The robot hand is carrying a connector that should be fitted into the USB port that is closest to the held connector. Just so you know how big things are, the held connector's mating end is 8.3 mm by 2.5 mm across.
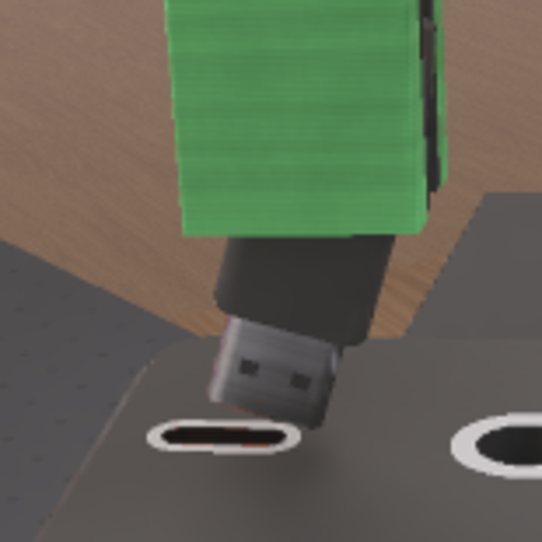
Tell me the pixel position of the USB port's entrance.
(223, 437)
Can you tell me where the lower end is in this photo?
(263, 411)
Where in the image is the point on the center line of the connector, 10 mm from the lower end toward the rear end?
(299, 279)
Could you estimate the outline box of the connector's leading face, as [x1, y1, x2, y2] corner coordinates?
[206, 392, 321, 431]
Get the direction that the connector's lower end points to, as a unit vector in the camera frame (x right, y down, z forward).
[-0.23, 0.94, 0.23]
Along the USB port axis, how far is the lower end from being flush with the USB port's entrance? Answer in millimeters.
2 mm
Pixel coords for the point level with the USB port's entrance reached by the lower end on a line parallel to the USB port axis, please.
(265, 436)
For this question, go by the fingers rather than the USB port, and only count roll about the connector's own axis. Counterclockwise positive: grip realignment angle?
-7°
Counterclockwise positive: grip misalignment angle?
+7°
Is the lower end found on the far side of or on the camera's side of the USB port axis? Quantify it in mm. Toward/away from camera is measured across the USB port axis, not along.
0 mm
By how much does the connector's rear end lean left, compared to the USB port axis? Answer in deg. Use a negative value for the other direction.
-18
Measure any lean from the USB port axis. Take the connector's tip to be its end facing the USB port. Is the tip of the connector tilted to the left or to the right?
The tip is tilted to the left.
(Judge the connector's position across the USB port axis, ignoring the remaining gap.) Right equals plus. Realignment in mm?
-3 mm
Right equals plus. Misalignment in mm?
3 mm
